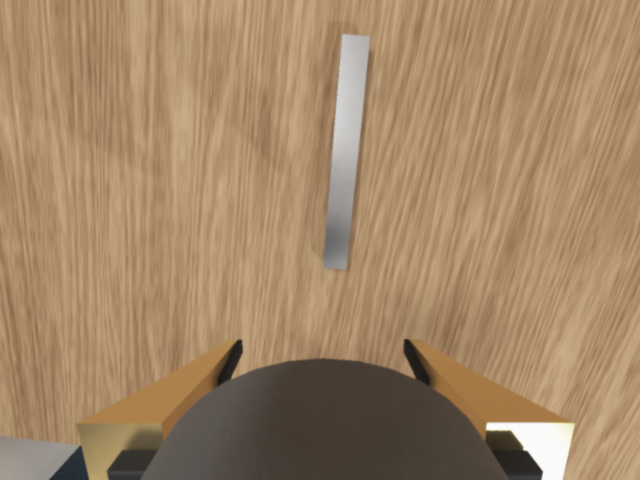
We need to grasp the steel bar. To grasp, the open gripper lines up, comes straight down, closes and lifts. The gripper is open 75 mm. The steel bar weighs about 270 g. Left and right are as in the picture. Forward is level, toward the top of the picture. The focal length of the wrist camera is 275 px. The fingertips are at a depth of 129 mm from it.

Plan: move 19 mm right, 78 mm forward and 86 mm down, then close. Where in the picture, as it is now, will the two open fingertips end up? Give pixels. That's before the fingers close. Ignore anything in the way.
(297, 176) and (402, 176)

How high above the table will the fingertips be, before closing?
4 mm

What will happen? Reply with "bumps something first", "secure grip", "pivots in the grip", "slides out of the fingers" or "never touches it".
secure grip

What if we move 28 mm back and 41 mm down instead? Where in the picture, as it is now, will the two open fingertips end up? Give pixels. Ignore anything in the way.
(262, 347) and (381, 346)

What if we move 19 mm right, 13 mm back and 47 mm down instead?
(294, 320) and (410, 320)

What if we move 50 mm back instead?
(248, 433) and (396, 433)

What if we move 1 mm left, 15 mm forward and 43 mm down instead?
(260, 281) and (383, 281)

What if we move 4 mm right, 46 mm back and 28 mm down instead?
(267, 385) and (391, 385)

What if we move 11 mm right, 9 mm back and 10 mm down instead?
(270, 349) and (418, 348)

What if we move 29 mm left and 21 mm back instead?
(185, 383) and (339, 383)

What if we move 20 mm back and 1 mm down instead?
(245, 380) and (400, 380)
